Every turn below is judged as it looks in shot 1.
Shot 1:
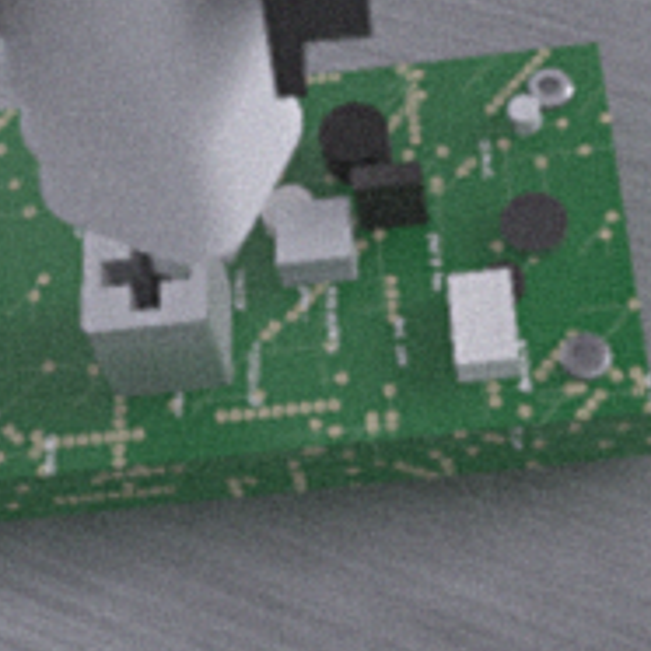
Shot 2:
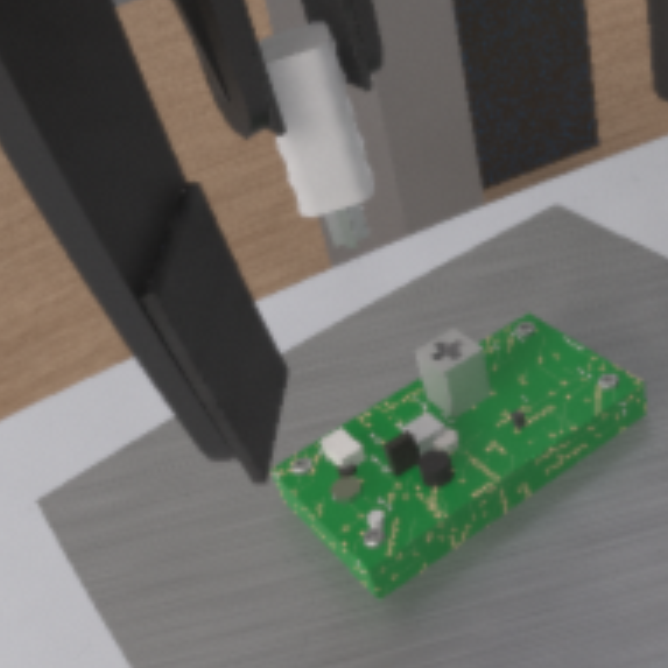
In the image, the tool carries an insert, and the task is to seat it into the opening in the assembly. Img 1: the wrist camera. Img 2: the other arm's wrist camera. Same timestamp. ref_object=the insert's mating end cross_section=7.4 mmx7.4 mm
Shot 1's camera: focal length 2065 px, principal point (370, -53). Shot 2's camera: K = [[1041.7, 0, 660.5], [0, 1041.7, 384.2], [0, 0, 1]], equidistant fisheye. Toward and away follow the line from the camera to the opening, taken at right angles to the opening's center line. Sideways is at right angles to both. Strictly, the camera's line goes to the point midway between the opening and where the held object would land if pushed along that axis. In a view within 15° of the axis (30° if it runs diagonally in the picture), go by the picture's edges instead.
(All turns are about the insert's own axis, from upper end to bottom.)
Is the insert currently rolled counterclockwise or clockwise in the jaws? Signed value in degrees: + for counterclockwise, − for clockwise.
-27
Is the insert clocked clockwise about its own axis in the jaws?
Yes
